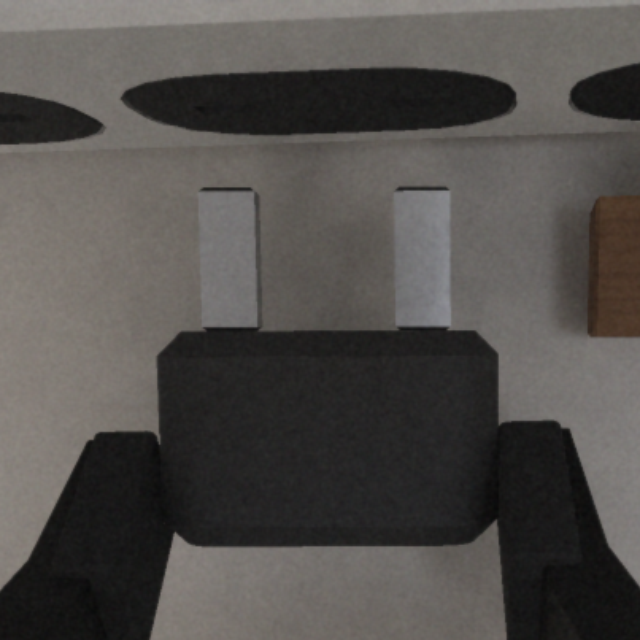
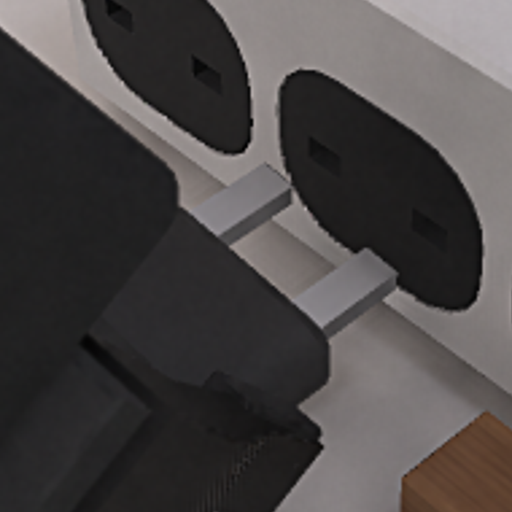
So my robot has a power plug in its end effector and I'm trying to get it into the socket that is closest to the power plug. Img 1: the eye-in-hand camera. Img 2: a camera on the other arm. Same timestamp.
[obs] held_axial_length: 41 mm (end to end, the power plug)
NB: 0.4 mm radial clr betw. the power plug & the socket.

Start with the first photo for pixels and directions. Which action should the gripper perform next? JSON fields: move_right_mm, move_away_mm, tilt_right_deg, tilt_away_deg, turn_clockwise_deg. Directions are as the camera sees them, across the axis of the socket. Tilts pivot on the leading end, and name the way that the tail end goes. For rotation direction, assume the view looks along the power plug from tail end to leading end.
{"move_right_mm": 0.2, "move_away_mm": -0.1, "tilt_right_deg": 1, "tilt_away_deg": -1, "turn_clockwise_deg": -5}
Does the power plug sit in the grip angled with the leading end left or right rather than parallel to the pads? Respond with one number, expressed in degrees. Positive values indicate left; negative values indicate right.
-1
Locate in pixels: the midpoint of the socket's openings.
(324, 106)
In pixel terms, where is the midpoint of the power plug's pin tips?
(325, 188)
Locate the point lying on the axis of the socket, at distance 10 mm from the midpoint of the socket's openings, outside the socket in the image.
(327, 196)
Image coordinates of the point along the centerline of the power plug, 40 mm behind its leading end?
(331, 534)
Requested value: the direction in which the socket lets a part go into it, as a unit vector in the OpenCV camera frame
[-0.02, -0.99, -0.11]
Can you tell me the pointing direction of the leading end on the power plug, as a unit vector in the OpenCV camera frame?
[0.00, -0.99, -0.13]
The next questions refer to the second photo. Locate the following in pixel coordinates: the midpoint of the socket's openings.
(375, 192)
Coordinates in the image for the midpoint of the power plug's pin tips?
(331, 223)
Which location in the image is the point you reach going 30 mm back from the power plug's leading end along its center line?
(171, 333)
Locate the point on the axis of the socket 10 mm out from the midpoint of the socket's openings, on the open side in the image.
(327, 226)
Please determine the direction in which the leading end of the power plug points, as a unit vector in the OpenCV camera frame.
[0.69, -0.50, 0.52]
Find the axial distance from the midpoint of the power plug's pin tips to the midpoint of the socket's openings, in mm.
9.1 mm
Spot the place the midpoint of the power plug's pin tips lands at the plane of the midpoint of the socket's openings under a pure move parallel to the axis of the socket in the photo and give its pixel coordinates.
(374, 192)
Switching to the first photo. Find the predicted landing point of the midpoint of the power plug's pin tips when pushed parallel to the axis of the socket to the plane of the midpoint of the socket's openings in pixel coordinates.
(323, 106)
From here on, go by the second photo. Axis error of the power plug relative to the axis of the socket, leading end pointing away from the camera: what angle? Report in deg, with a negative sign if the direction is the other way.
-1
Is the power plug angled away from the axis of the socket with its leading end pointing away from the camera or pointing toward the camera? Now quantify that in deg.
Toward, 1 deg
